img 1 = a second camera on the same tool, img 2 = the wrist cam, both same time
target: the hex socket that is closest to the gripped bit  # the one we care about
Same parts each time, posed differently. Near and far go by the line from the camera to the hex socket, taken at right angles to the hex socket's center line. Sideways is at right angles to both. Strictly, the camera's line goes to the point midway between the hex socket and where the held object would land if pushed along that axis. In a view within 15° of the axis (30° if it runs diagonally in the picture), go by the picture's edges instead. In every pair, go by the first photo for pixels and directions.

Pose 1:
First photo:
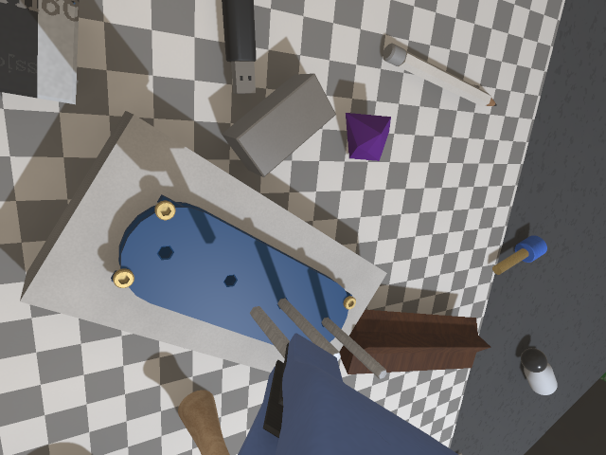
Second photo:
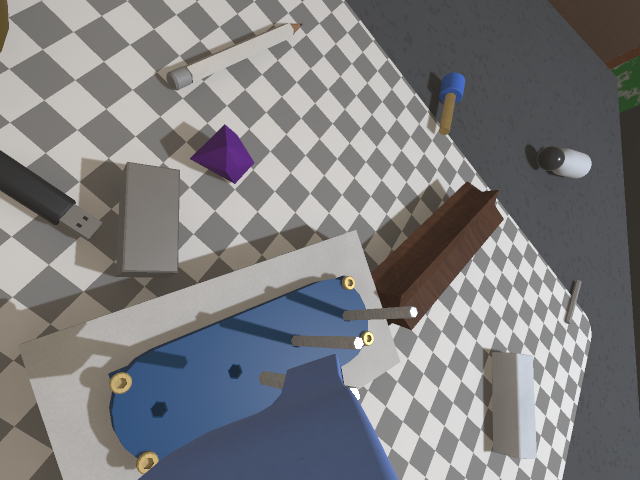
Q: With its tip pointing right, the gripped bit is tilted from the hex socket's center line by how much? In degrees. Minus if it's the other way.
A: 0

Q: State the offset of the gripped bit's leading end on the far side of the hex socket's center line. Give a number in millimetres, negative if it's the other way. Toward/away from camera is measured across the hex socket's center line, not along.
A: 0.0

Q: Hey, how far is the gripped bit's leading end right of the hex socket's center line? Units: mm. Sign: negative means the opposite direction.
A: 0.0

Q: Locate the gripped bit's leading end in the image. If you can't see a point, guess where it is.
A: (255, 311)

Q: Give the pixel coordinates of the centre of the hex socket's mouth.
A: (230, 280)

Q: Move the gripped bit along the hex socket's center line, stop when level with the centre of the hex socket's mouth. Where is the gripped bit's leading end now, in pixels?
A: (230, 280)

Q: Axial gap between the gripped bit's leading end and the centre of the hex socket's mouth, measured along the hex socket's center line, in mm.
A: 25.0 mm

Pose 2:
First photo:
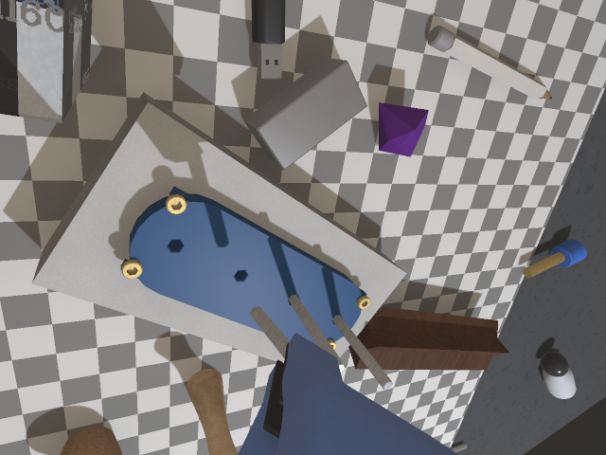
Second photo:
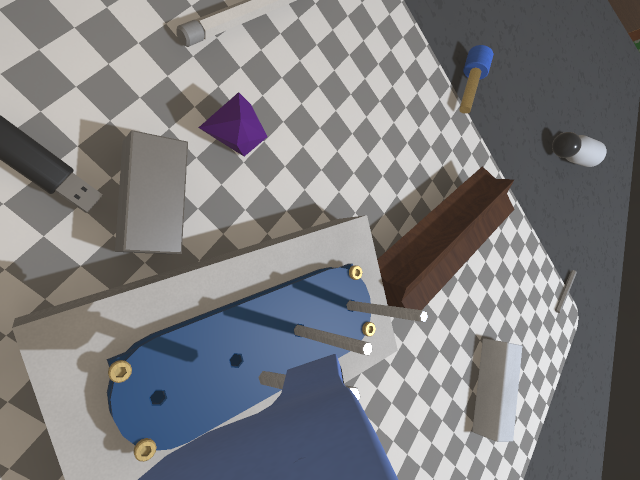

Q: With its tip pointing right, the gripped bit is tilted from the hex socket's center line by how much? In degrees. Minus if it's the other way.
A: -8

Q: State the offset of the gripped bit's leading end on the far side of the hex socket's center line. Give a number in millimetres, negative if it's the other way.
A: 0.6

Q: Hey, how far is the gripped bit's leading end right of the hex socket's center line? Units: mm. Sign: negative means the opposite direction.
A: -1.1

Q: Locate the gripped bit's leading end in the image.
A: (255, 311)

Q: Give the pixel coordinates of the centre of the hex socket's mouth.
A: (241, 275)

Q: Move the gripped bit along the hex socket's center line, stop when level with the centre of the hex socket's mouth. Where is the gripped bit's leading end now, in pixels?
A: (239, 278)

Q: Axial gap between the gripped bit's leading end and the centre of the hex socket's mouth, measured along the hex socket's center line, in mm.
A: 21.3 mm

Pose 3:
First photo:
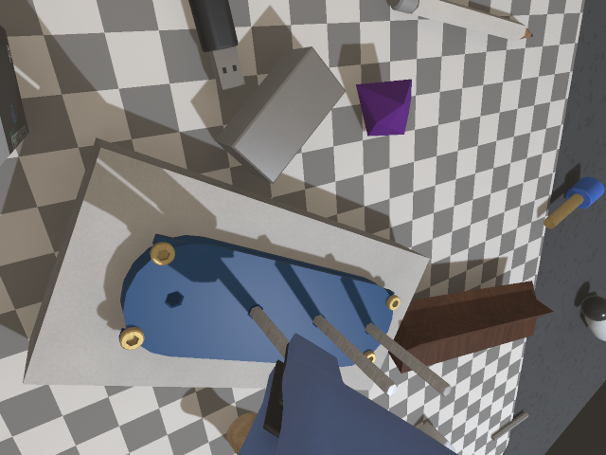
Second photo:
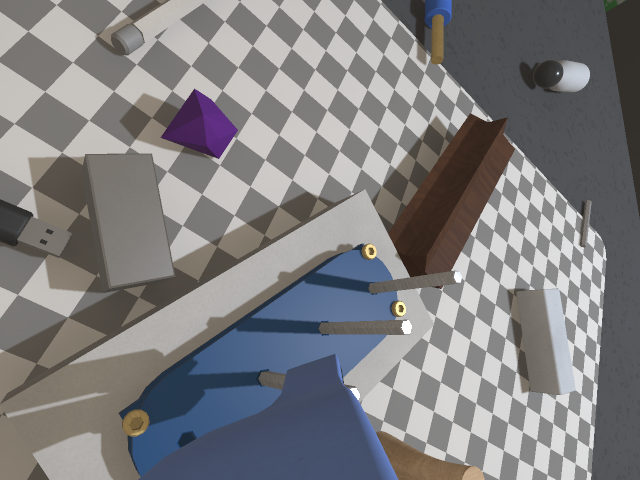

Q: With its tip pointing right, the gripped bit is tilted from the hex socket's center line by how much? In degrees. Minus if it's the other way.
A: 0

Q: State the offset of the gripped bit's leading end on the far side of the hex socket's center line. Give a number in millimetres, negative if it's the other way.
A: 0.0

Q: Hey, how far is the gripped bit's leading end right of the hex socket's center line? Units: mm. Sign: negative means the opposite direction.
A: 0.0

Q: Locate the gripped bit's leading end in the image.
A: (255, 311)

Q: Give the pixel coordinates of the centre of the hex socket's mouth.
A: (255, 311)

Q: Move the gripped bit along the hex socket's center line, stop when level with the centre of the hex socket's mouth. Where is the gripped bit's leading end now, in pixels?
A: (255, 311)

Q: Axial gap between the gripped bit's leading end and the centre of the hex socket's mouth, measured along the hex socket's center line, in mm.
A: 0.2 mm

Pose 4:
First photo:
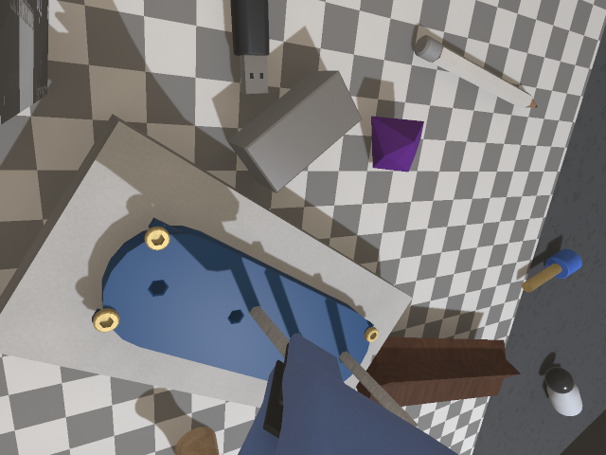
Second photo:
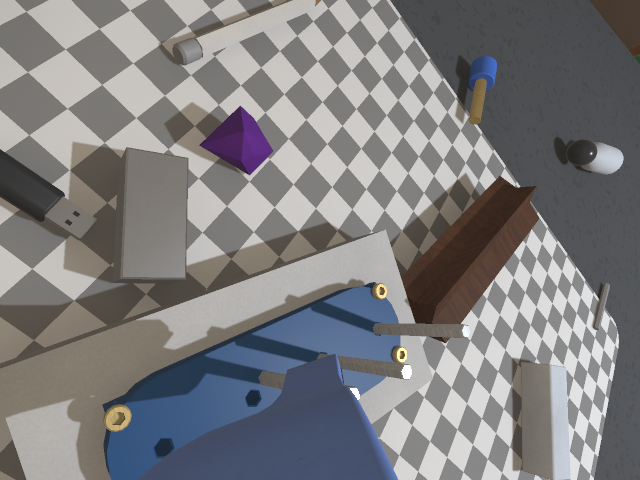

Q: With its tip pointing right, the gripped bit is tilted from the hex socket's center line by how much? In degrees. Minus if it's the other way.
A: -1

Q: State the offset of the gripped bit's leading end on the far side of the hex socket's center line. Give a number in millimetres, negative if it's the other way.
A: 3.0

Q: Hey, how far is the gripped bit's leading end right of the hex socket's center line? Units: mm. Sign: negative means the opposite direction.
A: 6.2

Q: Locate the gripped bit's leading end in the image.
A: (255, 311)

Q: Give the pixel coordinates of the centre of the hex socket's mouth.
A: (236, 316)

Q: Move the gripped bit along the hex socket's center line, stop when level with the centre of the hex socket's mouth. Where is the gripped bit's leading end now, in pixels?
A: (255, 311)

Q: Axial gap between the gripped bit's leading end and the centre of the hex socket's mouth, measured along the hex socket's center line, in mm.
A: 0.2 mm
